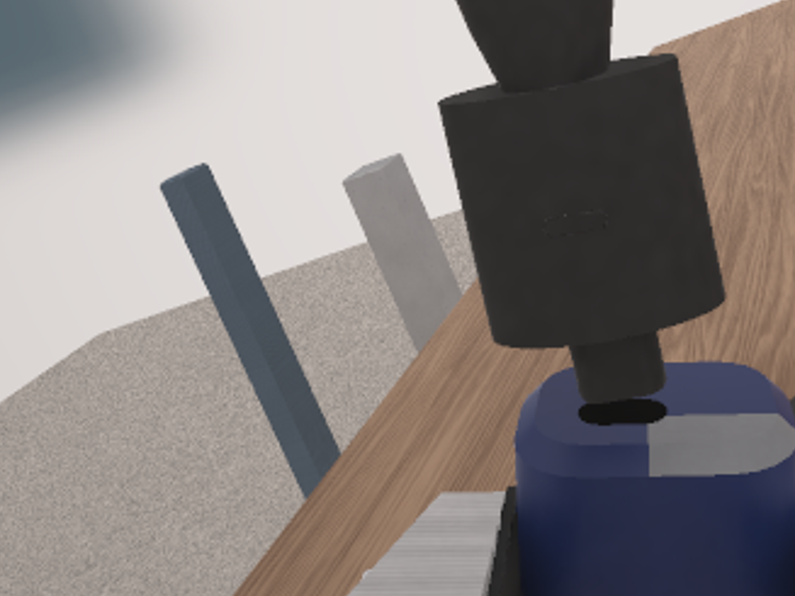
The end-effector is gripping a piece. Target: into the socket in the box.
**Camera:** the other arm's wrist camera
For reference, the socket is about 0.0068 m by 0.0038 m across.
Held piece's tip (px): (624, 389)
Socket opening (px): (622, 411)
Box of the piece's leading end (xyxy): [580, 374, 667, 404]
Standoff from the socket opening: 5.7 mm
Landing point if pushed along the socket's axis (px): (625, 469)
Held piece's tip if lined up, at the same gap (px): (621, 339)
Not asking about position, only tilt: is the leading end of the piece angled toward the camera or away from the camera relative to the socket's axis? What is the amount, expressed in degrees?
Toward, 1 deg
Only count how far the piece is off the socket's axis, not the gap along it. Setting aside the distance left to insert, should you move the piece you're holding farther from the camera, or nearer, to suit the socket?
Farther
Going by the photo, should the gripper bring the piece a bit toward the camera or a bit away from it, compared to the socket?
A bit away from the camera, 7.8 mm.
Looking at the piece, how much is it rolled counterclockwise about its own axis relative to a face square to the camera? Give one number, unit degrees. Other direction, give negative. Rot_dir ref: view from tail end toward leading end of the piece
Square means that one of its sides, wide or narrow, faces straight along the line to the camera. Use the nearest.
-11
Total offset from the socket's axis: 7.8 mm
